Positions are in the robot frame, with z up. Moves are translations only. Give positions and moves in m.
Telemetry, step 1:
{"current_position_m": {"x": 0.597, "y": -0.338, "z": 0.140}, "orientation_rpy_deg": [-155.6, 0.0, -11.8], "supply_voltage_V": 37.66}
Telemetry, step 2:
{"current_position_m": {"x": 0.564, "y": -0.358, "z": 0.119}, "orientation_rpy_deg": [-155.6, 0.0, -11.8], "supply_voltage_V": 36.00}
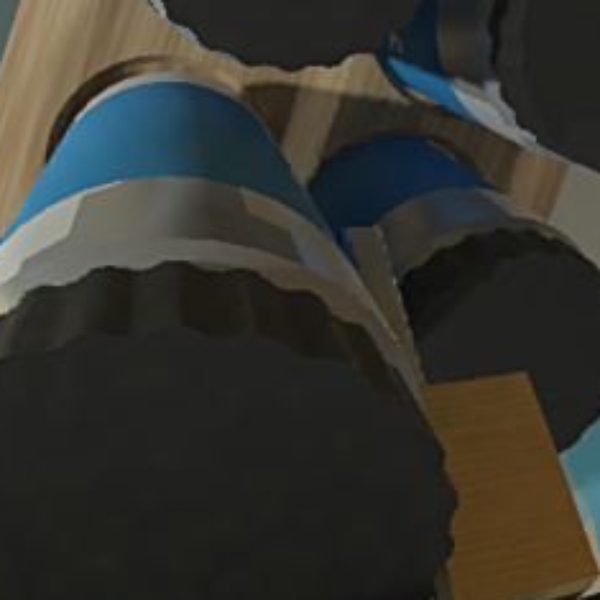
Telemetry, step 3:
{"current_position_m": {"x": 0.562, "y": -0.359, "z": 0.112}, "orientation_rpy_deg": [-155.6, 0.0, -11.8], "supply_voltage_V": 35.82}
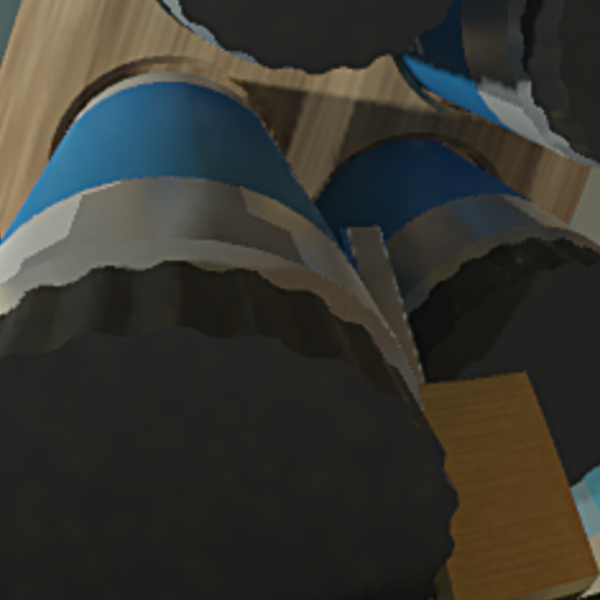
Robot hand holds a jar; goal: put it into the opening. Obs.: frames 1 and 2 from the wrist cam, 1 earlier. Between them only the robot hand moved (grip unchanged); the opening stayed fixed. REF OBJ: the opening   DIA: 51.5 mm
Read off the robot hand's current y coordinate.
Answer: -0.359
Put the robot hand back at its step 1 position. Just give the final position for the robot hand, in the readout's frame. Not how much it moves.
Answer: {"x": 0.597, "y": -0.338, "z": 0.140}
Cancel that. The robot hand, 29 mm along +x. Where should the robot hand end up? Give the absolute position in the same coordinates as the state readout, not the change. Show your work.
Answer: Now at {"x": 0.562, "y": -0.359, "z": 0.112}
Move by {"x": 0.029, "y": 0.000, "z": 0.000}
x: 0.562 + 0.029 = 0.591
y: -0.359 + 0.000 = -0.359
z: 0.112 + 0.000 = 0.112
Answer: {"x": 0.591, "y": -0.359, "z": 0.112}
